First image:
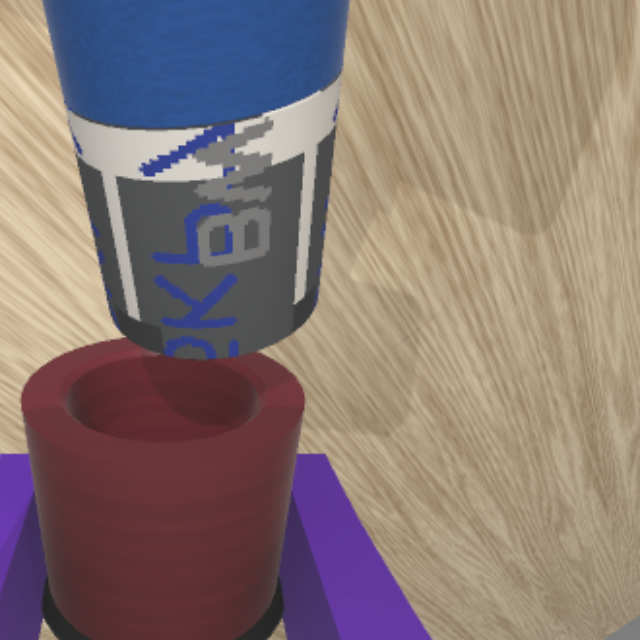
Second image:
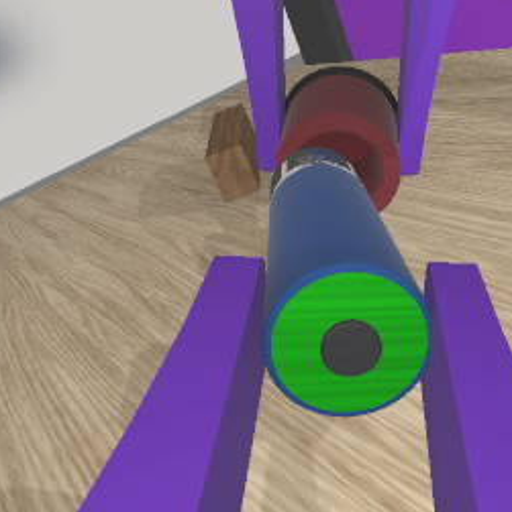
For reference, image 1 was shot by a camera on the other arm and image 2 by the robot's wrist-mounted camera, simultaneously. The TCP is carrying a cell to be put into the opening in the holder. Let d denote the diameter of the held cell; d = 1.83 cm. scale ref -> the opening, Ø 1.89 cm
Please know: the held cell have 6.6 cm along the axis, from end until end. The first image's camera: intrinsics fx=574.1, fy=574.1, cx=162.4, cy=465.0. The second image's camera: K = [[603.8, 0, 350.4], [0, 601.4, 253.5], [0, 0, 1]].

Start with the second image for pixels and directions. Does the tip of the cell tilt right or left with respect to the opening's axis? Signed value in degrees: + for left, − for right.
5
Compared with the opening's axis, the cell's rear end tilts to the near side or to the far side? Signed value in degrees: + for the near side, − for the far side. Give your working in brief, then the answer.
Tip at (315, 191)
50 mm back along its center line: (337, 288)
If it were straight, that would be at (294, 371)
The difference has a component of 75.1 px to the near side
At about 5.56 px/mm, that's 75.1 / 5.56 = 13.5 mm
Its rear end leans asin(13.5 / 50) = 16° that way, so its tip points to the far side
Answer: 16
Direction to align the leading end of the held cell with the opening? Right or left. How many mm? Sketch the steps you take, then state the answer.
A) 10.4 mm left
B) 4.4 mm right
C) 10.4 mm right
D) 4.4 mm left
Tip at (315, 191), opening at (338, 173)
Gap along the axis ≈ 9.3 mm
Pushed straight in, it lands at (318, 170)
Its miss has a component of 20.2 px left
Scale that way ≈ 4.61 px/mm
Offset = 20.2 / 4.61 = 4.4 mm
Answer: B
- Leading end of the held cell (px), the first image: (211, 296)
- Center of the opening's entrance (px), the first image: (162, 387)
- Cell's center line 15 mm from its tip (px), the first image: (201, 107)
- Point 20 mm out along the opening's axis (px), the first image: (162, 159)
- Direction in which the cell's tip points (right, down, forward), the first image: [0.11, 0.64, 0.76]
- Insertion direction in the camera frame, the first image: [0.00, 0.83, 0.57]
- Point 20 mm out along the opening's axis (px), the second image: (335, 222)
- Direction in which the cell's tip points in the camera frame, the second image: [-0.11, -0.35, 0.93]
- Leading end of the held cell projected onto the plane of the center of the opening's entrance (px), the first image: (207, 390)
